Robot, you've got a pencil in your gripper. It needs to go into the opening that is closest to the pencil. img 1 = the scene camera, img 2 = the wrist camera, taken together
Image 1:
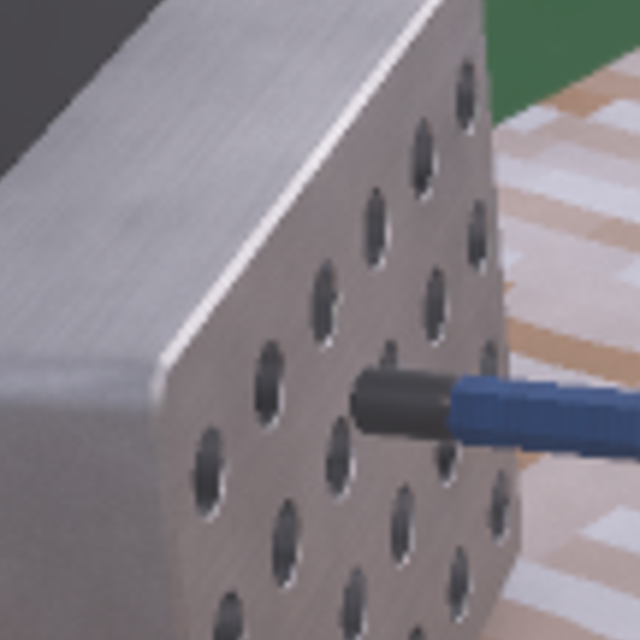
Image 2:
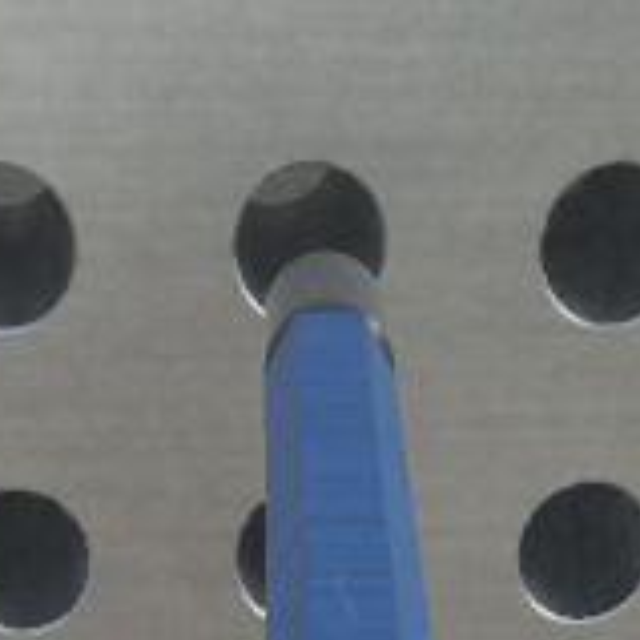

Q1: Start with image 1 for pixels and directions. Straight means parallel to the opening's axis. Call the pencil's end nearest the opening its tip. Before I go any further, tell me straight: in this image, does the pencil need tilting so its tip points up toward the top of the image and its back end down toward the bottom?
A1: No
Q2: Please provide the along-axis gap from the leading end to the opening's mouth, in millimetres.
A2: 13.1 mm
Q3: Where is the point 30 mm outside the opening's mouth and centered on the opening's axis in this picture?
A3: (475, 397)
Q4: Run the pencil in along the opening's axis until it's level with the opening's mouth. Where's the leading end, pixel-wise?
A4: (271, 393)
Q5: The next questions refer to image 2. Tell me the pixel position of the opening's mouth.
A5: (310, 248)
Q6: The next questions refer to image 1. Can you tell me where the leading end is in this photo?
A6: (360, 399)
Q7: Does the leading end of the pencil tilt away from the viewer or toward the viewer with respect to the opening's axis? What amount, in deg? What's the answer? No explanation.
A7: away, 4°
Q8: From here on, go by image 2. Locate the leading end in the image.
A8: (325, 314)
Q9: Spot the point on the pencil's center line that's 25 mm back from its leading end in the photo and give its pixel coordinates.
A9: (332, 419)
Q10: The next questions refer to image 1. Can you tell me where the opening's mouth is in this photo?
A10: (270, 384)
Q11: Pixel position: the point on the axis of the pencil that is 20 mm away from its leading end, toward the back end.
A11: (494, 412)
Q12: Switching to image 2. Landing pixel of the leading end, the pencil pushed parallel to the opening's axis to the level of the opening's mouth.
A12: (309, 266)
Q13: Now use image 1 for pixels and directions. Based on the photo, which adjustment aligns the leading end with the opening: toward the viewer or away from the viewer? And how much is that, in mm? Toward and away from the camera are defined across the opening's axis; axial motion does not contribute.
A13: toward, 0.6 mm
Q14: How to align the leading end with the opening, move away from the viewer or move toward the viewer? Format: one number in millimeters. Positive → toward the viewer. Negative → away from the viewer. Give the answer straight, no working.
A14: +0.6
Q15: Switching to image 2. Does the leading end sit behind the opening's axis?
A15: yes
